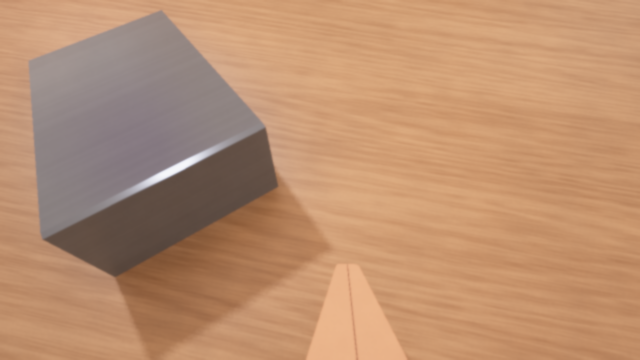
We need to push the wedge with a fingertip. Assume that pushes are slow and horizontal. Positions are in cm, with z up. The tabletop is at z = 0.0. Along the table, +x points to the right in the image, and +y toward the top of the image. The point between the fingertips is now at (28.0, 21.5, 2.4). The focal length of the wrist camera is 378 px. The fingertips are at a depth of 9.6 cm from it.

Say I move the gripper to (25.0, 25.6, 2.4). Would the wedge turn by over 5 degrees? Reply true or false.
true
